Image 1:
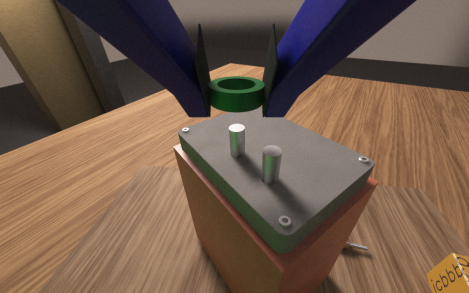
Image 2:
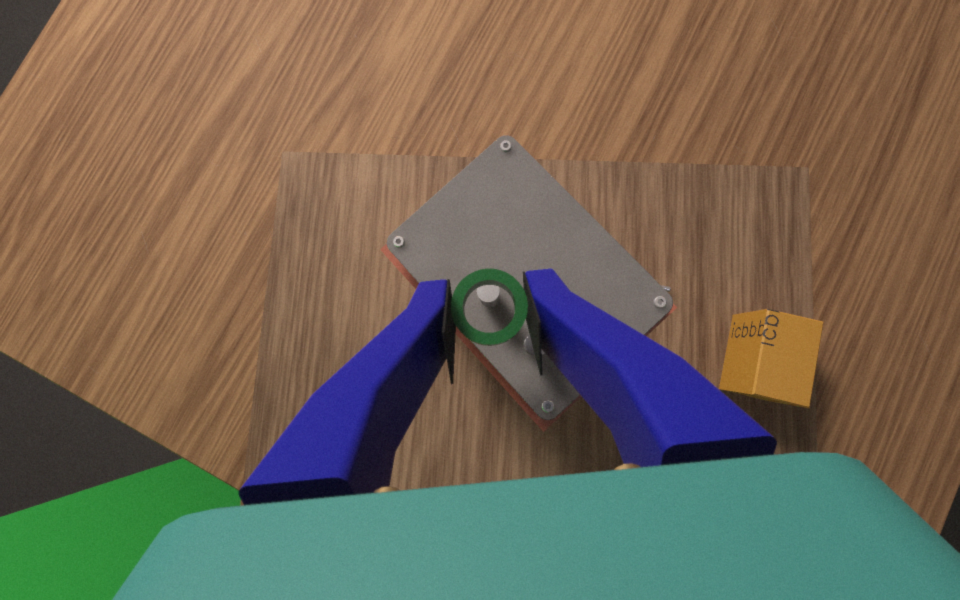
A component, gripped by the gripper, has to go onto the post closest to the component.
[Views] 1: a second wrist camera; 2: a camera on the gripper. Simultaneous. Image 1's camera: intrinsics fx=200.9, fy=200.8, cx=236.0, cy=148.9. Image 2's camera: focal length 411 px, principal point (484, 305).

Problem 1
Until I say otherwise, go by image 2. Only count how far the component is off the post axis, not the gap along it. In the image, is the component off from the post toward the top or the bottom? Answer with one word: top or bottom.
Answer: bottom

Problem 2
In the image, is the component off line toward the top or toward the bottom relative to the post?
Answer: Toward the bottom

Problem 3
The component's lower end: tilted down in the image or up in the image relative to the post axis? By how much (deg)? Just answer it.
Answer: 2 deg down
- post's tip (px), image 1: (236, 127)
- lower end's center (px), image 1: (236, 101)
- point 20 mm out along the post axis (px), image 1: (235, 91)
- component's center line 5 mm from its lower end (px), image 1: (236, 90)
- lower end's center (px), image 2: (489, 309)
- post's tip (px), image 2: (488, 290)
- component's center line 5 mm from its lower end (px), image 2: (489, 307)
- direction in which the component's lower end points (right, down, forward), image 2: [0.03, 0.14, 0.99]
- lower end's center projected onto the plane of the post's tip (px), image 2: (491, 314)
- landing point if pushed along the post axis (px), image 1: (237, 136)
